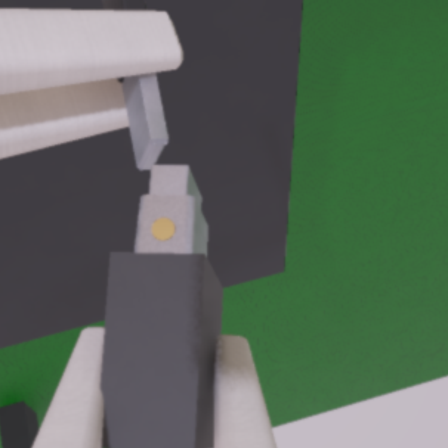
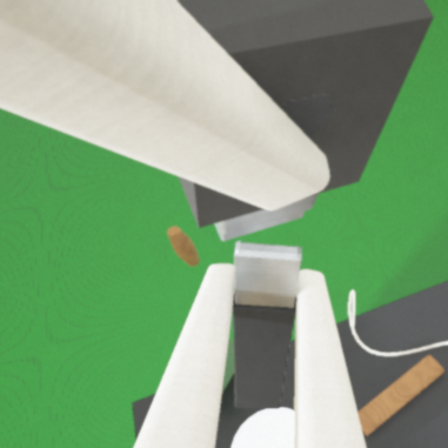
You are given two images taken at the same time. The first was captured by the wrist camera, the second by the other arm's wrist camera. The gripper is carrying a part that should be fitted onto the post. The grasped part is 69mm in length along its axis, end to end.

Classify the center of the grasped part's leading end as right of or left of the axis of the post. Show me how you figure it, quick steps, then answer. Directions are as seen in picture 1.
Leading end at (178, 181), post at (152, 157)
Gap along the axis ≈ 8.5 mm
Pushed straight on, it lands at (172, 151)
Its miss has a component of 20.0 px right
Scale that way ≈ 3.8 px/mm
Offset = 20.0 / 3.8 = 5.3 mm
=> Right

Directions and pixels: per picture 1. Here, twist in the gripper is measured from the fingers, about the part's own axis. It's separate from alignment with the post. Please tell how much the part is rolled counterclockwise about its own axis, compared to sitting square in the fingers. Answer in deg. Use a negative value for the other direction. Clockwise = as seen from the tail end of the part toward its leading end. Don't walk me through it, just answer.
12

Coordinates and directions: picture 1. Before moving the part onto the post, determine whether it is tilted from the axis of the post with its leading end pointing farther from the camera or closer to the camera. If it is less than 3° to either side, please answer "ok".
ok

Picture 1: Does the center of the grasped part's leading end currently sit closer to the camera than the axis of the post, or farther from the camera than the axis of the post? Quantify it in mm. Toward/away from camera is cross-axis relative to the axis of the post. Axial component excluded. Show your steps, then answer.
Picture 1: leading end at (178, 181), post at (152, 157)
Picture 2: leading end at (257, 214), post at (268, 248)
Let g be the gap along the axis, d the offset away from picture 1's camera, and s the offset to the right in picture 1
s ≈ 5.3 mm
In picture 1 it looks 7.1 mm out along the axis: 0.92 g + 0.39 d - 0.01 s = 7.1
In picture 2 it looks -3.5 mm across the axis (right is positive): 0.95 d - 0.31 s = -3.5
Solving: g = 8.6 mm, d = -2.0 mm
=> Closer, 2.0 mm

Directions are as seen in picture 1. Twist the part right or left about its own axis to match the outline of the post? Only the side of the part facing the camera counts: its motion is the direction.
Right

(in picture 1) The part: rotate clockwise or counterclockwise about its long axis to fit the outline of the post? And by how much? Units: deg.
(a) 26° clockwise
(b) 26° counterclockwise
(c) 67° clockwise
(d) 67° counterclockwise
a

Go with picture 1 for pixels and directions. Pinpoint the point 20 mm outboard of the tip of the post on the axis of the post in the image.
(166, 229)

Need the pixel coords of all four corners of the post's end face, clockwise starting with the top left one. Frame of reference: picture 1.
(152, 143), (168, 143), (153, 170), (139, 171)

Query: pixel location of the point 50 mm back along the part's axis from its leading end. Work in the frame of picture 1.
(166, 372)

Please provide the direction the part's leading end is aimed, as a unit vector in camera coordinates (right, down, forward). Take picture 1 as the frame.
[0.04, -0.99, 0.16]

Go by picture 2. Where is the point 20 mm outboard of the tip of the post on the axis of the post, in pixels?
(272, 196)

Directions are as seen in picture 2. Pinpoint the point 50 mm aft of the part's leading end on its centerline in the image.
(274, 75)

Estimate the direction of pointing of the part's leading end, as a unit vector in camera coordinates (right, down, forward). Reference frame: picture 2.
[-0.21, 0.35, 0.91]

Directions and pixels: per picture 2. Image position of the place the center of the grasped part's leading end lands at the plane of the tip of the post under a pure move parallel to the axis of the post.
(256, 234)

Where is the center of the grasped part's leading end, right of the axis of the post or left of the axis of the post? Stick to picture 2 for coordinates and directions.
Left

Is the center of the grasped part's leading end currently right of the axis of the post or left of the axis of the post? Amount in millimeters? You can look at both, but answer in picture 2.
Left, 3.5 mm
